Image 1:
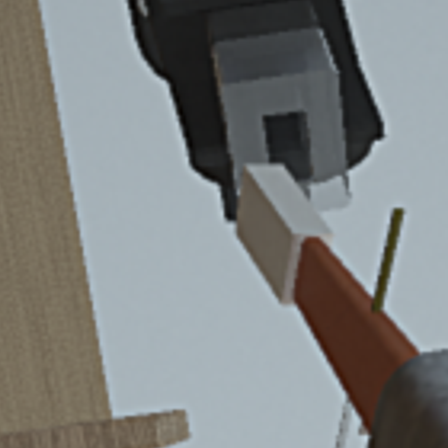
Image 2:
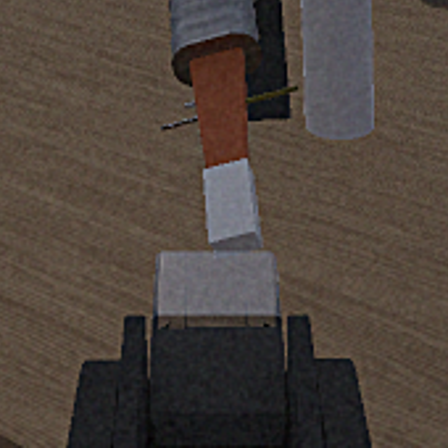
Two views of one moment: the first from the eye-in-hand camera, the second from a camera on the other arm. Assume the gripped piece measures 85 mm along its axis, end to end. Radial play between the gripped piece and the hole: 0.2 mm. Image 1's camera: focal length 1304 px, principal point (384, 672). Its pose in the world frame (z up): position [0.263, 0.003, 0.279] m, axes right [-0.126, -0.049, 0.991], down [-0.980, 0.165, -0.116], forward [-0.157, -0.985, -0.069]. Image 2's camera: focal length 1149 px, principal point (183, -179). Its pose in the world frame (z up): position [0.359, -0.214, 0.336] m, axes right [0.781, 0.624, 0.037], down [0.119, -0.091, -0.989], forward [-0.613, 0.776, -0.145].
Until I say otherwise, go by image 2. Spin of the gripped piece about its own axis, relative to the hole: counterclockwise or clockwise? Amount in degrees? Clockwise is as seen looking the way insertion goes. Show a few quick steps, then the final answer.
Across its tip, its midline runs from (212, 251) to (259, 239)
Matched to the hole, that would run from (211, 246) to (260, 244)
So it's rolled about 17° clockwise
Answer: Clockwise, 17 degrees
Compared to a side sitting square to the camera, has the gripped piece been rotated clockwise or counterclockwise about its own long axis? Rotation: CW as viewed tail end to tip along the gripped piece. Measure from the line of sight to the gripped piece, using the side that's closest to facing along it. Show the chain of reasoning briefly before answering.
Across its tip, its midline runs from (212, 251) to (259, 239)
Square to the camera, that would run from (211, 247) to (260, 243)
So it's rolled about 12° clockwise
Answer: Clockwise
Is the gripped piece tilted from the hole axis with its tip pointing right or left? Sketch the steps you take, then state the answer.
Tip at (235, 245)
30 mm back along its center line: (218, 77)
If it were straight, that would be at (230, 114)
The difference has a component of 10.9 px left
At about 6.95 px/mm, that's 10.9 / 6.95 = 1.6 mm
Its tail end leans asin(1.6 / 30) = 3° that way, so its tip points right
Answer: Right
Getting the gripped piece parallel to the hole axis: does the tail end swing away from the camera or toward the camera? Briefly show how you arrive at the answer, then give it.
Tip at (235, 245)
30 mm back along its center line: (218, 77)
If it were straight, that would be at (230, 114)
The difference has a component of 40.4 px toward the camera
At about 6.21 px/mm, that's 40.4 / 6.21 = 6.5 mm
Its tail end leans asin(6.5 / 30) = 13° that way, so its tip points away from the camera
Answer: Away
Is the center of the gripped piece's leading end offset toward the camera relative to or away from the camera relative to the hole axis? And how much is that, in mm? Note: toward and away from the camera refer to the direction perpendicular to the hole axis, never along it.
Away, 3.9 mm
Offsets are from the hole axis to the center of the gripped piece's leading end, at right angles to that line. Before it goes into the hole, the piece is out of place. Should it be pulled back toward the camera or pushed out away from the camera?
Pulled back
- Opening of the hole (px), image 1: (288, 148)
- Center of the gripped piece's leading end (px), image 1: (257, 198)
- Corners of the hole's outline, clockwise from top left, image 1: (262, 116), (305, 110), (313, 179), (272, 185)
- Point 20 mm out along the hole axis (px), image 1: (319, 257)
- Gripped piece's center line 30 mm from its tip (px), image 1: (401, 406)
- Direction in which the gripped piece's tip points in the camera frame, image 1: [-0.38, -0.69, 0.61]
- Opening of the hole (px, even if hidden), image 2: (216, 292)
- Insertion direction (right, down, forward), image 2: [-0.02, 0.28, -0.96]
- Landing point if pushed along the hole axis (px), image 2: (239, 322)
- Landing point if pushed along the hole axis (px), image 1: (241, 128)
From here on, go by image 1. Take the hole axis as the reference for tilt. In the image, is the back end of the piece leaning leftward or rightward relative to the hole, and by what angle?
Rightward, 12°
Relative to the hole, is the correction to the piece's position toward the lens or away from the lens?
Away from the lens
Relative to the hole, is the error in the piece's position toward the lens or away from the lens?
Toward the lens
